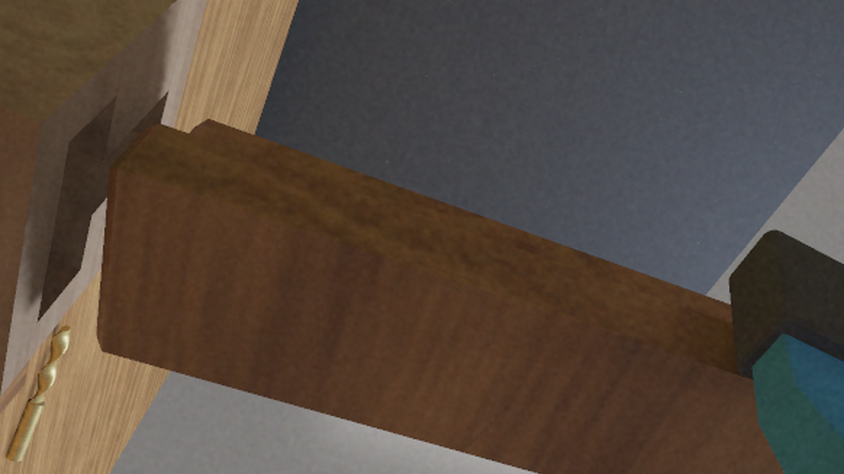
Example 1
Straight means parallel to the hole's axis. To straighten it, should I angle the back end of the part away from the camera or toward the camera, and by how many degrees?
Away from the camera, 3 degrees
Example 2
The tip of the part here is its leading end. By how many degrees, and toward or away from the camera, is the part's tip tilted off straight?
3 degrees, away from the camera.
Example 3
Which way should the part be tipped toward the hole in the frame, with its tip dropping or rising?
rising
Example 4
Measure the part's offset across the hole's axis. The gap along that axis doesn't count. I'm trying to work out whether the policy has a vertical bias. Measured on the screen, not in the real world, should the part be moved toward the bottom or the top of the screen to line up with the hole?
Top
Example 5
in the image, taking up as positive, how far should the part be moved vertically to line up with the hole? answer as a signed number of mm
+0.9 mm
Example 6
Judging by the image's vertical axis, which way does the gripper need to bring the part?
Up
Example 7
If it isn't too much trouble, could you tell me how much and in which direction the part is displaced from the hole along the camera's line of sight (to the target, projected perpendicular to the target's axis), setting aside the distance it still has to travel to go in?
1.0 mm toward the camera
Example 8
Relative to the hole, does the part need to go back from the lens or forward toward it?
Back from the lens, 1.0 mm.
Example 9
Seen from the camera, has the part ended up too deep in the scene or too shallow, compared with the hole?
Too shallow
